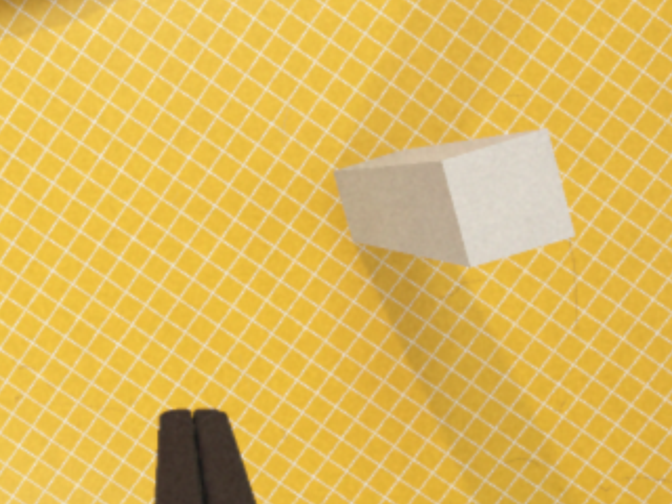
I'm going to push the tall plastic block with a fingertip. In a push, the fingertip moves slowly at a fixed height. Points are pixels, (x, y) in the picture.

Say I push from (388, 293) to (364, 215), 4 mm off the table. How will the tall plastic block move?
It slides, and turns clockwise by about 25° (seen from above).
